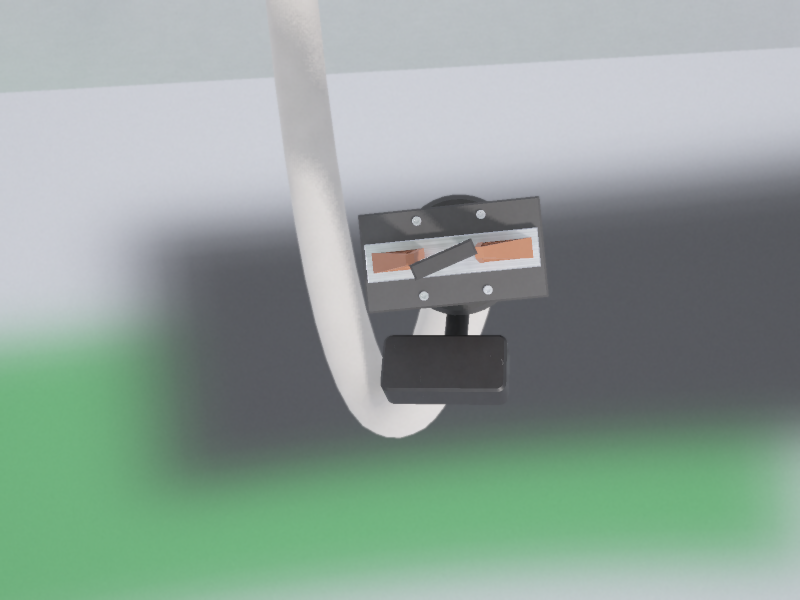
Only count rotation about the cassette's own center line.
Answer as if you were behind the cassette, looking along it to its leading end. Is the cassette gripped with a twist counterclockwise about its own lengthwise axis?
no
